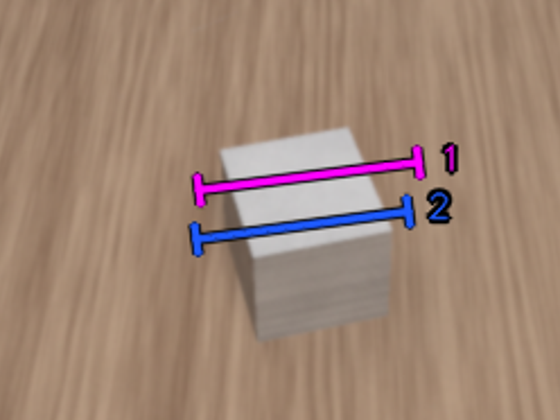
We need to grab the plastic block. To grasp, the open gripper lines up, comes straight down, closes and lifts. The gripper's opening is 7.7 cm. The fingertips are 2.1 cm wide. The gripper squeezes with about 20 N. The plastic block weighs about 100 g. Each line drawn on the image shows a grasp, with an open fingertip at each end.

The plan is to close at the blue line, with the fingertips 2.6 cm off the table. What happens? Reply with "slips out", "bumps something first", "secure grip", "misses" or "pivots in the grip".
secure grip
